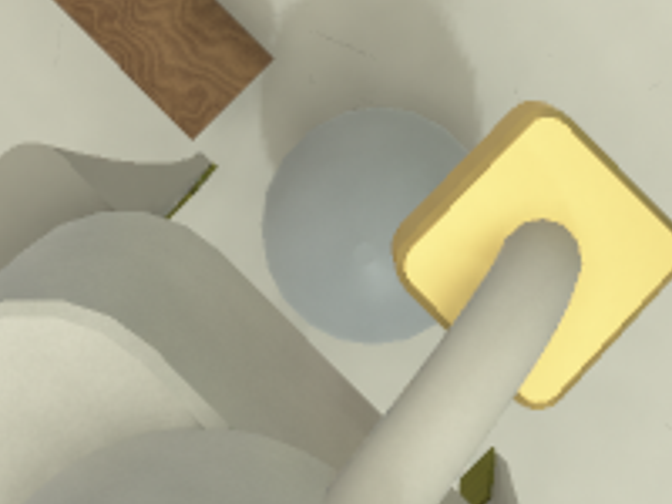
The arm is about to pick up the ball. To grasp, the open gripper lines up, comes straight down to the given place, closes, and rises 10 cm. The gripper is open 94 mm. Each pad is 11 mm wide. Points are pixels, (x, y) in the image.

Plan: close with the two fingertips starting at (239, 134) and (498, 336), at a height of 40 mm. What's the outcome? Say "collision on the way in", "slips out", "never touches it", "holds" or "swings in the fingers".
holds
